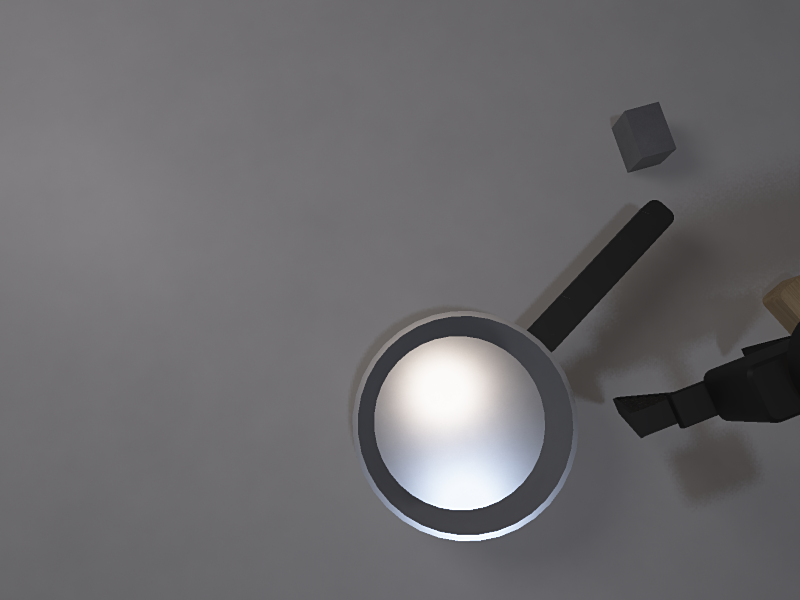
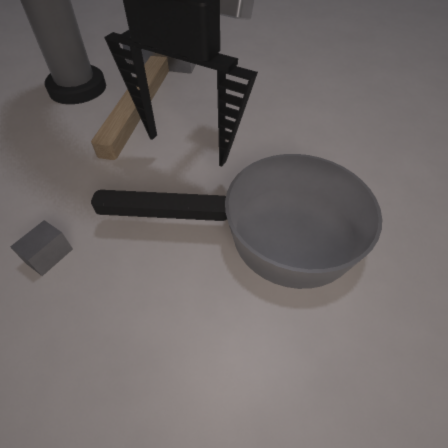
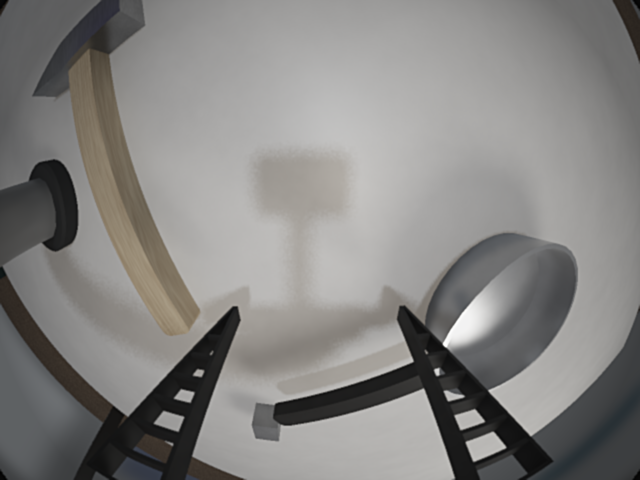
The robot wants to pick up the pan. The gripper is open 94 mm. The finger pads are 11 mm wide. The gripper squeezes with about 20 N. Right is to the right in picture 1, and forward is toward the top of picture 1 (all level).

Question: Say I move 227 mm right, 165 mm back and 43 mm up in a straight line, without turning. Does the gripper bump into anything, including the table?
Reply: No
